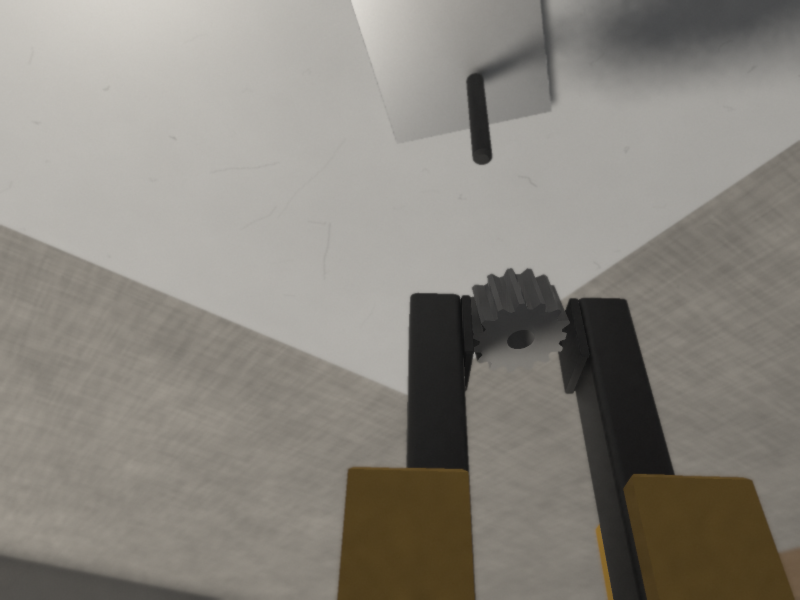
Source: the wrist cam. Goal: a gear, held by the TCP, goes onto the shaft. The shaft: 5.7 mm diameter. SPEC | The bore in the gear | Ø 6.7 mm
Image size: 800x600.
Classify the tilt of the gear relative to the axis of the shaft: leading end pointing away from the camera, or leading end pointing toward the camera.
Away
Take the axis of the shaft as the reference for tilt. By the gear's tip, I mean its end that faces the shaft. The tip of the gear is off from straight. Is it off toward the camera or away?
away
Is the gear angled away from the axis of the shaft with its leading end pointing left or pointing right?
Left
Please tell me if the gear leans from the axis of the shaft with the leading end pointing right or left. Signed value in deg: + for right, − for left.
-8
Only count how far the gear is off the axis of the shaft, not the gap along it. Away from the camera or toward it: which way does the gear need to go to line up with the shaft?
toward
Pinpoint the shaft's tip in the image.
(482, 159)
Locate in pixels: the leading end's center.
(509, 304)
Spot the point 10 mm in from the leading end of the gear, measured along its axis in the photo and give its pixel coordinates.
(518, 332)
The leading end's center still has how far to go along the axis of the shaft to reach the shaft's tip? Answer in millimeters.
40.3 mm
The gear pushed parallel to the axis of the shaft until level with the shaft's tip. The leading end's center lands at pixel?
(497, 199)
